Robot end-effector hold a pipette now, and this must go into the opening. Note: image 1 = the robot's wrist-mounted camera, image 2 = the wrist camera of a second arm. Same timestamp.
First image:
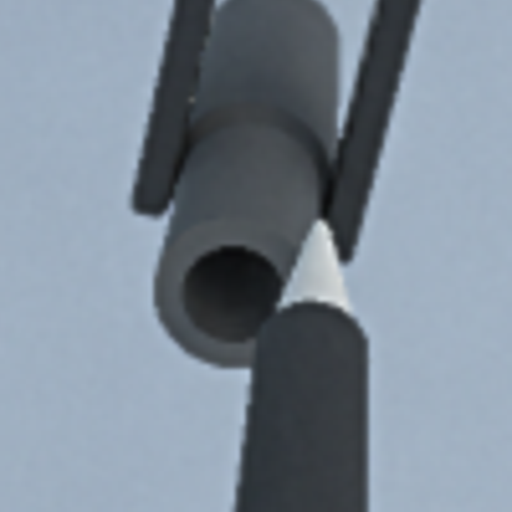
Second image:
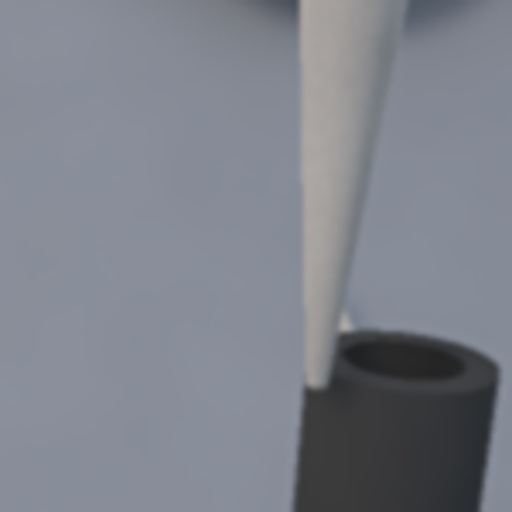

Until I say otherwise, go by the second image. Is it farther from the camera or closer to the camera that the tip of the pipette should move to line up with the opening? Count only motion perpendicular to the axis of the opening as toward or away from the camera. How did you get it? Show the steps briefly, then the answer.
The second image: leading end at [316, 383], opening at [404, 360]
The first image: leading end at [320, 229], opening at [233, 294]
Let g be the gap along the axis, d the offset away from the second image's camera, and s the offset to the right in the second image
s ≈ -7.5 mm
In the second image it looks -2.9 mm out along the axis: 0.95 g + 0.3 d + 0.01 s = -2.9
In the first image it looks -8.7 mm out along the axis: 0.35 g + 0.93 d - 0.08 s = -8.7
Solving: g = 0.2 mm, d = -10.1 mm
So: farther

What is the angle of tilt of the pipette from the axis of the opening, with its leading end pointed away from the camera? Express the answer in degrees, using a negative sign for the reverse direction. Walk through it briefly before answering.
Leading end at [316, 383]
20 mm back along its center line: [339, 149]
If it were straight, that would be at [339, 149]
The difference has a component of 0.0 px closer to the camera
At about 2.26 px/mm, that's 0.0 / 2.26 = 0.0 mm
Its back end leans asin(0.0 / 20) = 0° that way
So: 0
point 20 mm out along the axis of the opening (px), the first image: [222, 360]
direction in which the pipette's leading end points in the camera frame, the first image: [-0.01, -0.43, 0.90]
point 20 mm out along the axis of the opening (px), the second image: [430, 141]
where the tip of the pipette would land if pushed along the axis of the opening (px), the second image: [316, 385]
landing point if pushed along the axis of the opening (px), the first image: [320, 228]
